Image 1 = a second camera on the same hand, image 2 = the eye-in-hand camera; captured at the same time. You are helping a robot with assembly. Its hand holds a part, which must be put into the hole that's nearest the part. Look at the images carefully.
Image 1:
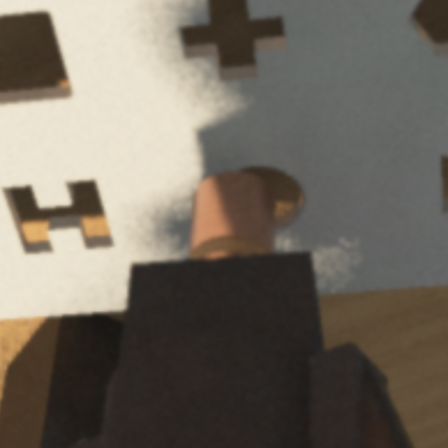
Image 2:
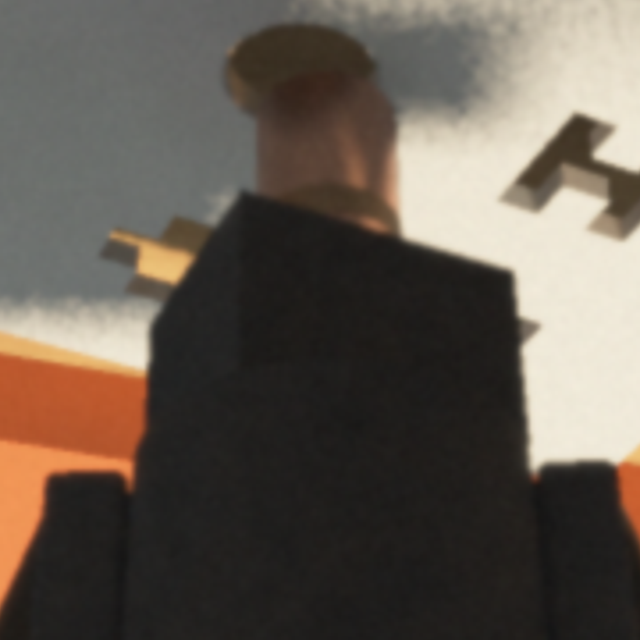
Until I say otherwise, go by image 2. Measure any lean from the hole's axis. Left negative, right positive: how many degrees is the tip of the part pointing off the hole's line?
-2°

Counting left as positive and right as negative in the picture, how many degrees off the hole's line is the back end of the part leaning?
-2°

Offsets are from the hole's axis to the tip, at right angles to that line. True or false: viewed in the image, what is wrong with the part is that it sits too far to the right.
True

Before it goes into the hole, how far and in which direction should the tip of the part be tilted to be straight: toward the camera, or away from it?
2° toward the camera

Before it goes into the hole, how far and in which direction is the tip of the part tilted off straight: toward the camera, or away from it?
2° away from the camera

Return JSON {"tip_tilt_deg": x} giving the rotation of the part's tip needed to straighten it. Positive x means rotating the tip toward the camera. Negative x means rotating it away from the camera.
{"tip_tilt_deg": 2}

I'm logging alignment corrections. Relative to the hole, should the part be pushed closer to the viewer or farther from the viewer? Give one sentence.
It should be pushed closer to the viewer.
